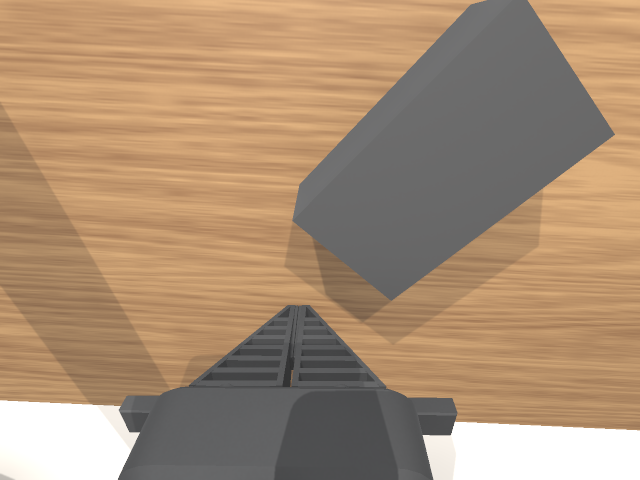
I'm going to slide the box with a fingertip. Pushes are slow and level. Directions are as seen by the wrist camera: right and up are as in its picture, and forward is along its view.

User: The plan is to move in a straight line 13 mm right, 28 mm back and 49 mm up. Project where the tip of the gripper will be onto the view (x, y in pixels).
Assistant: (330, 194)

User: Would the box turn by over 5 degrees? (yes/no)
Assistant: yes
